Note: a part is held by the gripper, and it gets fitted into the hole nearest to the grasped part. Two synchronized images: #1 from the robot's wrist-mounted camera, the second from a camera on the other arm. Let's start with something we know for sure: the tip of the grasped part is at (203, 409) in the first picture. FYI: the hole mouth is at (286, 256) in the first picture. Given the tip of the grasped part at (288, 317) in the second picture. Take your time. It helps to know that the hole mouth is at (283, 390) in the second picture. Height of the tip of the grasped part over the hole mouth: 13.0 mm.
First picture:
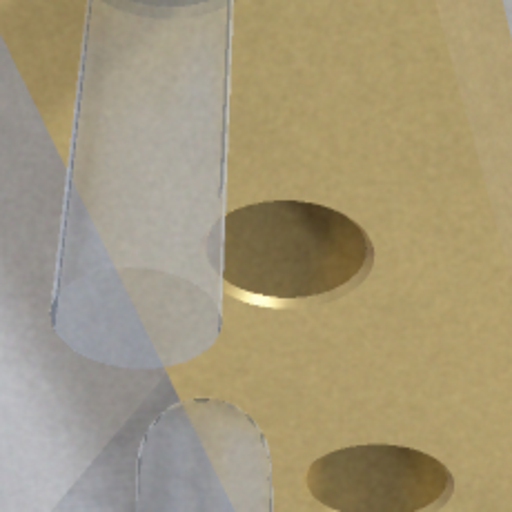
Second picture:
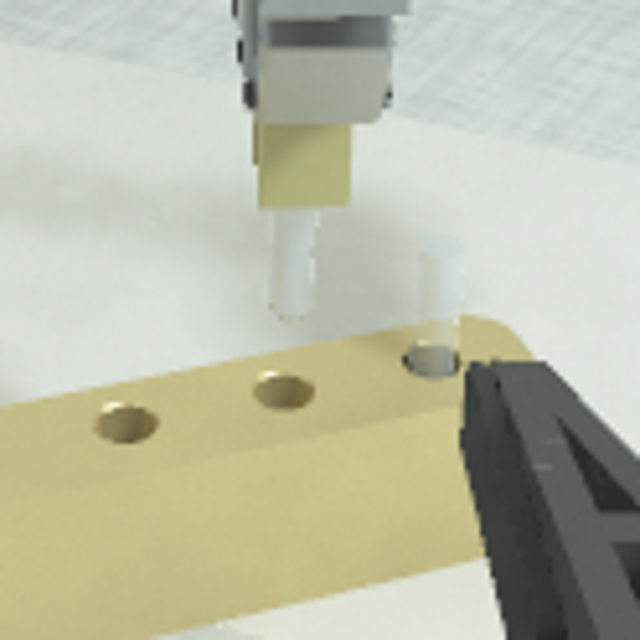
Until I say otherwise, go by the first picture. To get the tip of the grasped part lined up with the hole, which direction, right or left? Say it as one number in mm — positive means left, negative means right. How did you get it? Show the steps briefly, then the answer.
Tip at (203, 409), hole at (286, 256)
Gap along the axis ≈ 13.0 mm
Pushed straight in, it lands at (211, 243)
Its miss has a component of 75.1 px left
Scale that way ≈ 14.51 px/mm
Offset = 75.1 / 14.51 = 5.2 mm
Answer: -5.2

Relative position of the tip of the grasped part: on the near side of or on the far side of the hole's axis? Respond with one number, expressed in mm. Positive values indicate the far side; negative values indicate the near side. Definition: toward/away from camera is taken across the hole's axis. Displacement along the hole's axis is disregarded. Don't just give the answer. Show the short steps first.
The first picture: tip at (203, 409), hole at (286, 256)
The second picture: tip at (288, 317), hole at (283, 390)
Let g be the gap along the axis, d the offset away from the first picture's camera, and s the offset to the right in the first picture
s ≈ -5.2 mm
In the first picture it looks 9.6 mm out along the axis: 0.8 g + 0.6 d + 0.01 s = 9.6
In the second picture it looks 0.6 mm across the axis (right is positive): -0.99 d + 0.11 s = 0.6
Solving: g = 13.0 mm, d = -1.2 mm
Answer: -1.2
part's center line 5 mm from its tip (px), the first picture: (204, 479)
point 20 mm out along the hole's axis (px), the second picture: (286, 302)
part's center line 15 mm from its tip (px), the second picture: (291, 250)
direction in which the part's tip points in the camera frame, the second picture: [0.00, 0.74, 0.67]
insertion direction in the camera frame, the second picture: [0.01, 0.77, 0.64]
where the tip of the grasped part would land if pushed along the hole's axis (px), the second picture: (287, 373)

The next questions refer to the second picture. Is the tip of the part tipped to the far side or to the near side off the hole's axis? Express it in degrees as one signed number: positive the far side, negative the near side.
2

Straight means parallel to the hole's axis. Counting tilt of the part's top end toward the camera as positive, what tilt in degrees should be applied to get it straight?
-2°

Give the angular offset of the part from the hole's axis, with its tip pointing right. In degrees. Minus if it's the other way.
0
